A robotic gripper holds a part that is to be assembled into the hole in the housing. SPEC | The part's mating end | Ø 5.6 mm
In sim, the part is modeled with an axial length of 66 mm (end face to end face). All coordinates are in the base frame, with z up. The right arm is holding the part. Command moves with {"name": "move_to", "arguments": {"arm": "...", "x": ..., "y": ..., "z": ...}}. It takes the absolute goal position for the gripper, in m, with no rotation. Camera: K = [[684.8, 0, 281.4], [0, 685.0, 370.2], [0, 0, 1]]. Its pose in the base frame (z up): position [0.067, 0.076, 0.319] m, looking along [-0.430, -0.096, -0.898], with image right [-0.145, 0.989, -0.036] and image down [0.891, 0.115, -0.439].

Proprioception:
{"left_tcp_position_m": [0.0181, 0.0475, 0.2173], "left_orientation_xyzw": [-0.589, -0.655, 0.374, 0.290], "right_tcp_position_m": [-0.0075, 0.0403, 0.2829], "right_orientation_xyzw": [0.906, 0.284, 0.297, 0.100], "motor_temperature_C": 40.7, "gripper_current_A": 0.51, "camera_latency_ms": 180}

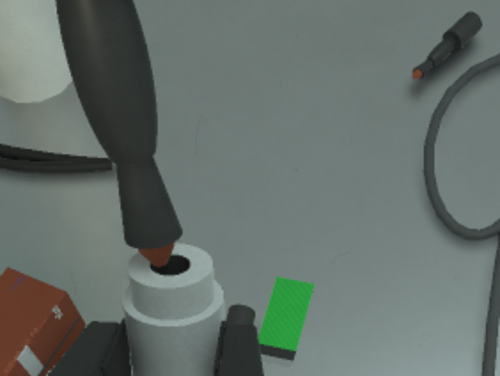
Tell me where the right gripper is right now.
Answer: [-0.0075, 0.0403, 0.2829]
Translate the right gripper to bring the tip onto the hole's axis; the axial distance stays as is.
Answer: {"name": "move_to", "arguments": {"arm": "right", "x": -0.0084, "y": 0.0415, "z": 0.2825}}
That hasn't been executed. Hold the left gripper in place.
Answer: {"name": "move_to", "arguments": {"arm": "left", "x": 0.0181, "y": 0.0475, "z": 0.2173}}
